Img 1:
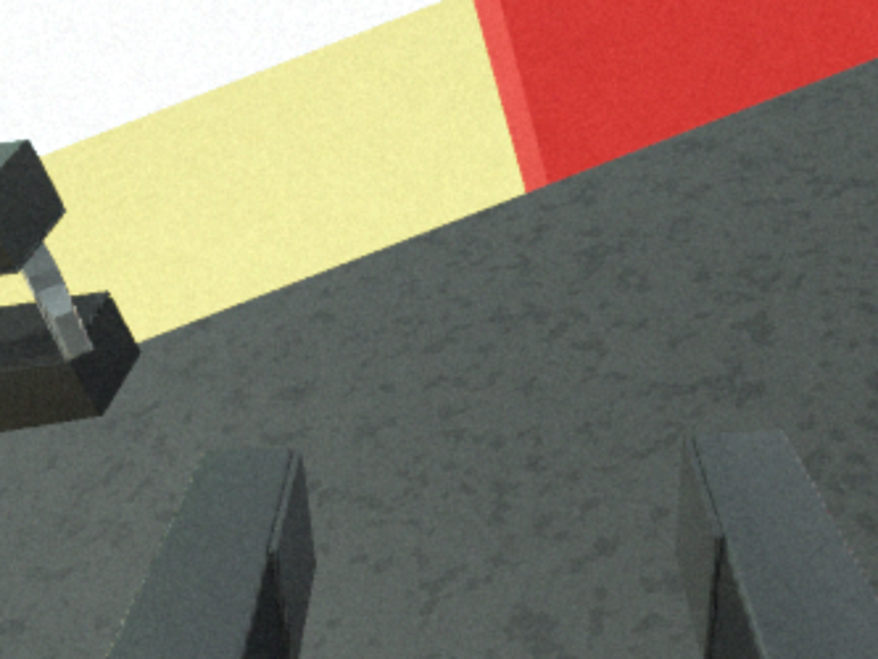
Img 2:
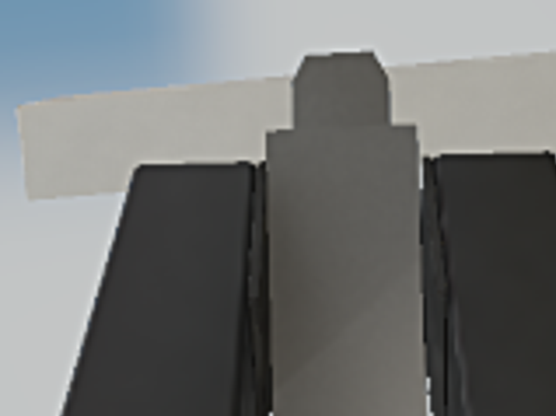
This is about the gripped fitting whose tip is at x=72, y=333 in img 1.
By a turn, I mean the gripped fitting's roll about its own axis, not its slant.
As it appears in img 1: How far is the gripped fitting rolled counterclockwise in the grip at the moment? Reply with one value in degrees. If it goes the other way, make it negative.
-5
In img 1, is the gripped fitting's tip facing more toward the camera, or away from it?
Toward
